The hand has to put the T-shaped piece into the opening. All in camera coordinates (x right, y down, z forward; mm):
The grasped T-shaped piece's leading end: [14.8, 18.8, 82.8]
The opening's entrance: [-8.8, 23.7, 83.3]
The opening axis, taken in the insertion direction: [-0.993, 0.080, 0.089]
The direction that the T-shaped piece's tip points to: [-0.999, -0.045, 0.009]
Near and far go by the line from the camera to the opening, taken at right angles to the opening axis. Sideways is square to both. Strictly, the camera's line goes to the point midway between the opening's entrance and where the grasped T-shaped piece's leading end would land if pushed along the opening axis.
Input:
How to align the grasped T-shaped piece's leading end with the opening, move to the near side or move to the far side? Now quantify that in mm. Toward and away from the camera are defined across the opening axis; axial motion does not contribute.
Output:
1 mm to the near side
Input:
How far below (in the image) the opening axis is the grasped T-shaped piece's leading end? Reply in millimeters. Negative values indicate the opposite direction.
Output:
-3
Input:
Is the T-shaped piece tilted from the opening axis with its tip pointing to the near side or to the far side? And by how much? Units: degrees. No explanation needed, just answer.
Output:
6° to the near side
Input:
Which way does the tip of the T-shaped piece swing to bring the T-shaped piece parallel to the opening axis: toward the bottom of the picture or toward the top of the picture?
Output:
down
